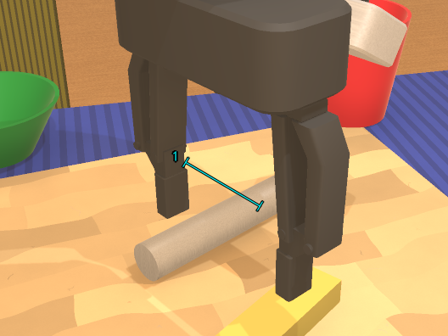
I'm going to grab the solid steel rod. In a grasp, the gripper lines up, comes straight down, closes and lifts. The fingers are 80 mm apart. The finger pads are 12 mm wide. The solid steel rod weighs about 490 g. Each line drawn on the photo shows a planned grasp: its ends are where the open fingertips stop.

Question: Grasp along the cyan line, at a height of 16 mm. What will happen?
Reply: A finger hits the solid steel rod on the way in.
